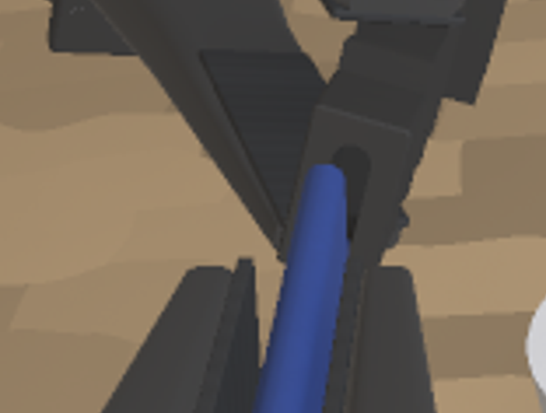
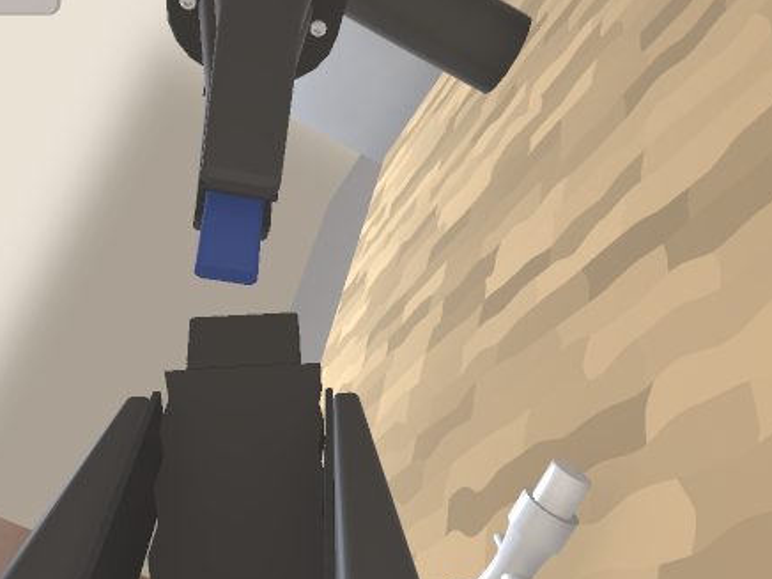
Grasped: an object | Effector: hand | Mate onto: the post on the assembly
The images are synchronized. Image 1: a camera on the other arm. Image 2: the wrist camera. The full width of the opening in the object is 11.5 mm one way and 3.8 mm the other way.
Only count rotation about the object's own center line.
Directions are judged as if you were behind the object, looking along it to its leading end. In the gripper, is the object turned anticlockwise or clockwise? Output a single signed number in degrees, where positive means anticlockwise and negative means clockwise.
-0.2
